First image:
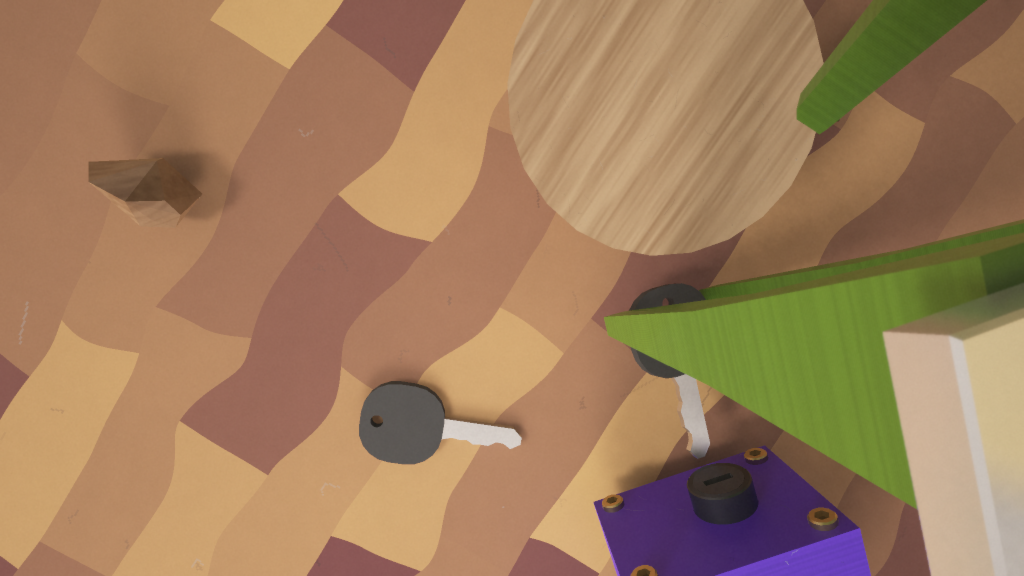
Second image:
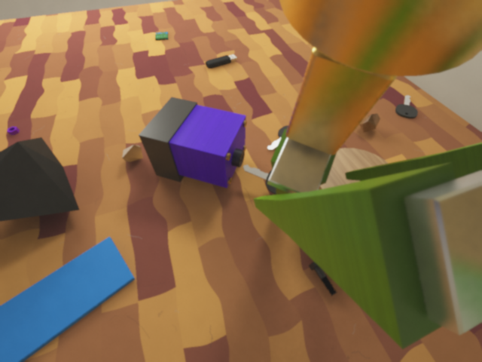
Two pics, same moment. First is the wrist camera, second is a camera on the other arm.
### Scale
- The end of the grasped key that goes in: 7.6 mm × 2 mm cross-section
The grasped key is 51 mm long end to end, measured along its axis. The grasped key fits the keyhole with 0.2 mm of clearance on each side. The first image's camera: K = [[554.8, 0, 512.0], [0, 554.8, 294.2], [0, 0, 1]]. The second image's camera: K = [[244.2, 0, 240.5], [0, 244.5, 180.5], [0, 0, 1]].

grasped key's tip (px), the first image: (699, 456)
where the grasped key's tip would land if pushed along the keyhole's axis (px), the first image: (700, 461)
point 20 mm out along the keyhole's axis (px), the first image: (699, 414)

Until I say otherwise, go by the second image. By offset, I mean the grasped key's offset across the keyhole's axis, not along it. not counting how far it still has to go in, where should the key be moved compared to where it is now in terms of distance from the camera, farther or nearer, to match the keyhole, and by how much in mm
nearer, 9 mm

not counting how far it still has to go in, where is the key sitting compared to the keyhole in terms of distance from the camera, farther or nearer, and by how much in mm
farther, 9 mm
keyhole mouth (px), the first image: (718, 479)
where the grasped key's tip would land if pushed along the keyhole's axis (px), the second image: (242, 166)
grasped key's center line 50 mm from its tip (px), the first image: (662, 291)

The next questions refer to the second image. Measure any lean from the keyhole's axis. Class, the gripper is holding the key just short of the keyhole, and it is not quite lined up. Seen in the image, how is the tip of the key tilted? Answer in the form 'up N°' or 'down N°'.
up 8.0°

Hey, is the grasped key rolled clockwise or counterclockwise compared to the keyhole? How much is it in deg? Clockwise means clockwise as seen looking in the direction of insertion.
counterclockwise, 16.0°

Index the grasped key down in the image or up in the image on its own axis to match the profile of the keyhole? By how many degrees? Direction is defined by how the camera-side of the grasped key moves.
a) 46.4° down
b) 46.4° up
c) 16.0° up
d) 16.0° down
c
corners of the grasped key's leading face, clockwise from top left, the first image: (694, 456), (700, 454), (704, 456), (698, 458)
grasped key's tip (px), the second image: (243, 166)
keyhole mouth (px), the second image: (242, 158)
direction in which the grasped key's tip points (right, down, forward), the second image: [-0.91, -0.39, 0.15]
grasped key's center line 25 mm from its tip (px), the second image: (267, 176)

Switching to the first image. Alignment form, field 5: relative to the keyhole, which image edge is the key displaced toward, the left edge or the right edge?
Left edge

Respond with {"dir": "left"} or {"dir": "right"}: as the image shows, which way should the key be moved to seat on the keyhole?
{"dir": "right"}
